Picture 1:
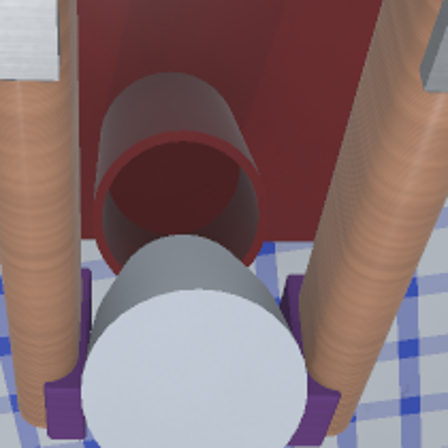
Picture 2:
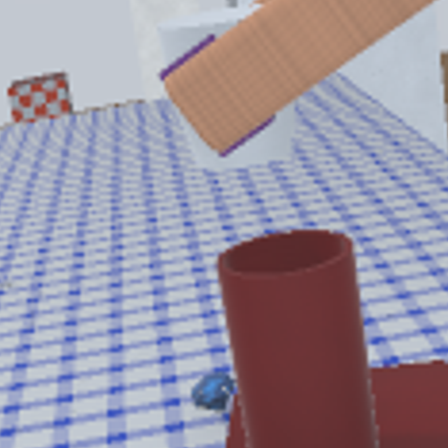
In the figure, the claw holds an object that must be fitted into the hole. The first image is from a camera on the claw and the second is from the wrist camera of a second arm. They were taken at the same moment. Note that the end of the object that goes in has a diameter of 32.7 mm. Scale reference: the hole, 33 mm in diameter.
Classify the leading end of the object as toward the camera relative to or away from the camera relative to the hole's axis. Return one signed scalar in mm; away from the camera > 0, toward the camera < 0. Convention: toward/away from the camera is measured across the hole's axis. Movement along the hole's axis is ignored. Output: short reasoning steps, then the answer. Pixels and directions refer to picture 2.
Picture 2: leading end at (245, 156), hole at (284, 252)
Picture 1: leading end at (181, 298), hole at (180, 219)
Let g be the gap along the axis, d the offset away from picture 2's camera, and s the offset to the right in picture 2
s ≈ -6.5 mm
In picture 2 it looks 26.3 mm out along the axis: 0.95 g + 0.32 d = 26.3
In picture 1 it looks -2.1 mm across the axis (right is positive): -0.99 d + 0.1 s = -2.1
Solving: g = 27.2 mm, d = 1.5 mm
Final answer: 1.5
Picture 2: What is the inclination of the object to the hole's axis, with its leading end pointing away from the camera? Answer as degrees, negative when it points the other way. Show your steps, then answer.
If it were straight, the object would be seen about 77° from end-on
It's seen about 77° from end-on
Its back end leans 77 - 77 = 0°
Final answer: 0
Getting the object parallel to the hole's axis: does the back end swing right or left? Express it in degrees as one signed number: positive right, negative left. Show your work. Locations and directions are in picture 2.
Leading end at (245, 156)
30 mm back along its center line: (227, 43)
If it were straight, that would be at (227, 43)
The difference has a component of 0.0 px right
At about 3.93 px/mm, that's 0.0 / 3.93 = 0.0 mm
Its back end leans asin(0.0 / 30) = 0° that way
Final answer: 0
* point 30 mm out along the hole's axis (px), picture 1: (188, 271)
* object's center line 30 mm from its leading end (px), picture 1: (191, 371)
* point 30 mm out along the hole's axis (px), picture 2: (268, 143)
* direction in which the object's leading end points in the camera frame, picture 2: [0.13, 0.93, 0.35]
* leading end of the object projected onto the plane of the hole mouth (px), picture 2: (260, 254)
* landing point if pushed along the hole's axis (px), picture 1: (174, 248)
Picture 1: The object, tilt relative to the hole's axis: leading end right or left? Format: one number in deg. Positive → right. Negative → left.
0
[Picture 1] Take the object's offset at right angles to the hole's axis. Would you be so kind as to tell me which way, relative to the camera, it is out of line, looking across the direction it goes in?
Away from the camera
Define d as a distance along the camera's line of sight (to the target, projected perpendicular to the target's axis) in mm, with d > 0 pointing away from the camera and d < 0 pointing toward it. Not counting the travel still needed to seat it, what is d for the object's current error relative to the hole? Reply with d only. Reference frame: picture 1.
6.4
